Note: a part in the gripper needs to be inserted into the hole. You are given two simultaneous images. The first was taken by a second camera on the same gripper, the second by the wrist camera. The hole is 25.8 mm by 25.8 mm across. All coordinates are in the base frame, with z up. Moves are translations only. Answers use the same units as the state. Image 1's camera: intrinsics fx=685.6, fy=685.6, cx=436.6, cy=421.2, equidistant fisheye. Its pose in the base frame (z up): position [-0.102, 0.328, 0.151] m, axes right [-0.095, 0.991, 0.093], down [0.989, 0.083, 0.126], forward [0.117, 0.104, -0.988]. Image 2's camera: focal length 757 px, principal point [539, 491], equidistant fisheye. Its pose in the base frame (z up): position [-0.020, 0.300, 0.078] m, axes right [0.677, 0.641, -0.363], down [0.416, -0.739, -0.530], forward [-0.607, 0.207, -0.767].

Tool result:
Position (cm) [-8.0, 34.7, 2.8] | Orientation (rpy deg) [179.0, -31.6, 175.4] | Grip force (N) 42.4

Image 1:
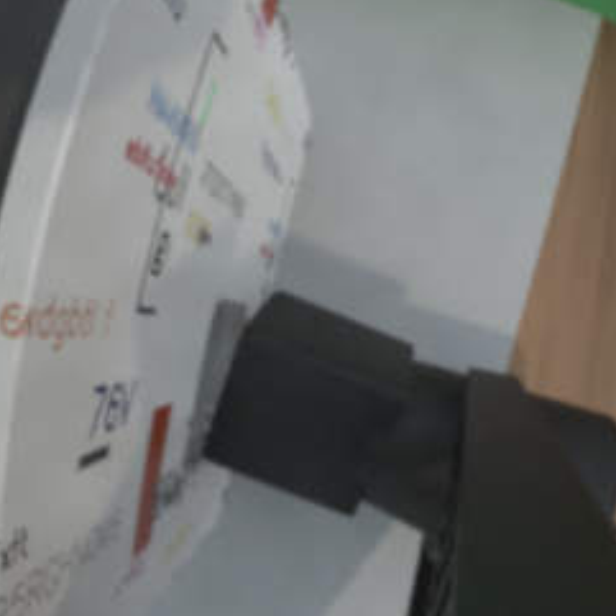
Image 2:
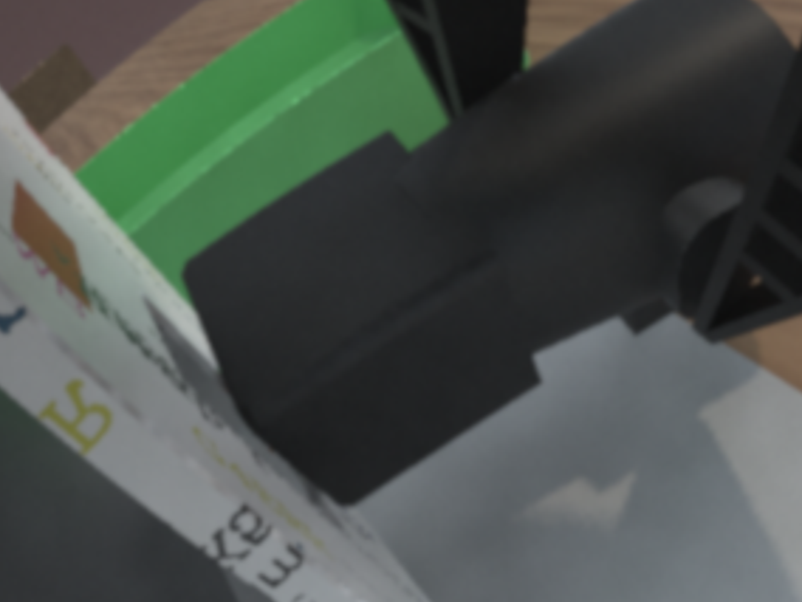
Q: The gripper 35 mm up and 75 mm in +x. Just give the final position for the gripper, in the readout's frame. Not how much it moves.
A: [-0.5, 34.7, 6.3]
